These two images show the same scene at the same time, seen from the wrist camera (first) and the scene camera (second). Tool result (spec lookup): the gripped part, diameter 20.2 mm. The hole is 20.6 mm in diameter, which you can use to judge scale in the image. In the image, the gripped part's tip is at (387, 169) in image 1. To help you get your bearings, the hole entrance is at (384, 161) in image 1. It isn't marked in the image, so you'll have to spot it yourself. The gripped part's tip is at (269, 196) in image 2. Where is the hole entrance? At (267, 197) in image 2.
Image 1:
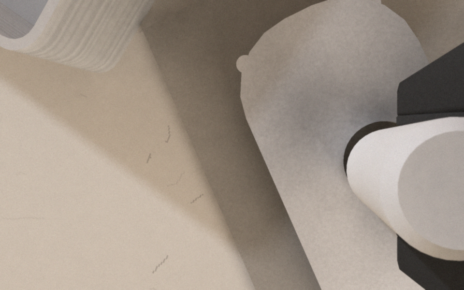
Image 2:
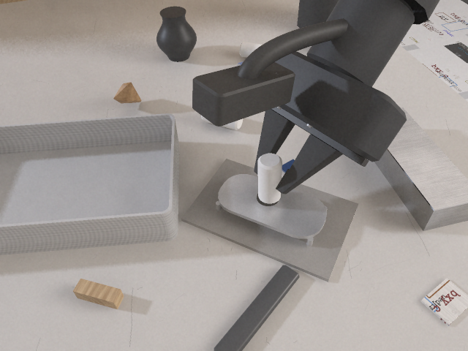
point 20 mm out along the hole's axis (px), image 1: (405, 169)
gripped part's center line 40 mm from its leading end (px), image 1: (447, 186)
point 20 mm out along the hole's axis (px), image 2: (268, 182)
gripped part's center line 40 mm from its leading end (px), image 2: (269, 164)
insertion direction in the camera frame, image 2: [0.03, 0.69, 0.72]
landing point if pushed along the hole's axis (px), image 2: (269, 198)
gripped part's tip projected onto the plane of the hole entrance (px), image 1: (385, 168)
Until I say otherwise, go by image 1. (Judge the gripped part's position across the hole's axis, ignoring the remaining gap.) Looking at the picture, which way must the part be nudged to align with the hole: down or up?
Up
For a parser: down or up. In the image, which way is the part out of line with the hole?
down
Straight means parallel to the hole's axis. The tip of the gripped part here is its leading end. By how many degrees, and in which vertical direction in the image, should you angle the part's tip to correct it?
2° up
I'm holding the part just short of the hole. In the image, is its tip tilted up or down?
Down
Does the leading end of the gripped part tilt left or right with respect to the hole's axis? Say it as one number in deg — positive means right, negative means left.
0
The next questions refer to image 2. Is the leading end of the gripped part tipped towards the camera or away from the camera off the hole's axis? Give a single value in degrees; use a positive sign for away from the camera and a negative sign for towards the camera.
-2
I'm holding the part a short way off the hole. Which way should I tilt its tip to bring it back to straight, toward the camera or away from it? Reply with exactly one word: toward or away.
away
